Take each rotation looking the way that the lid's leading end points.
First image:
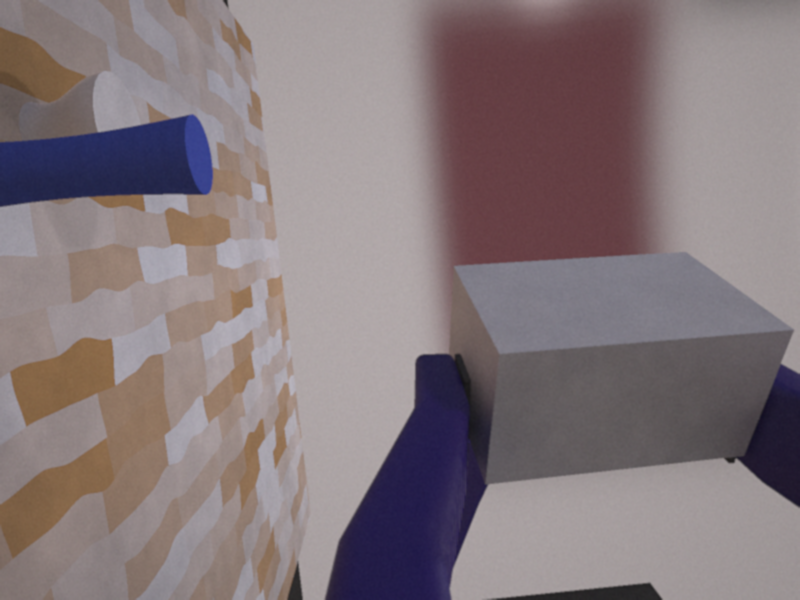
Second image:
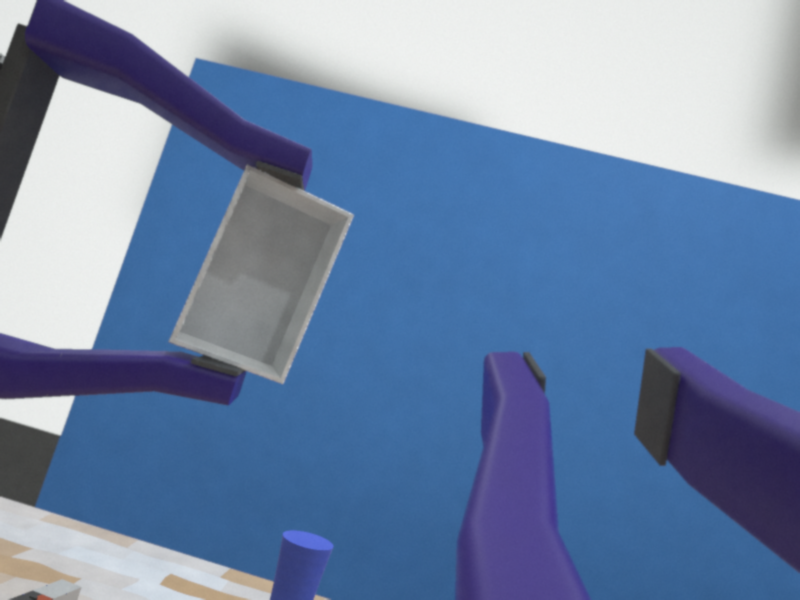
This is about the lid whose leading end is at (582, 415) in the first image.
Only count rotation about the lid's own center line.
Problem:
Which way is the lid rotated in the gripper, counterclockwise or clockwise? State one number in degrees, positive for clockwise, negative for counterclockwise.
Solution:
-5.2

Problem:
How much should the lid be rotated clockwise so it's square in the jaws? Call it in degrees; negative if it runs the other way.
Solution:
5.2

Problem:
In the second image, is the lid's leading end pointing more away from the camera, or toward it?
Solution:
Toward
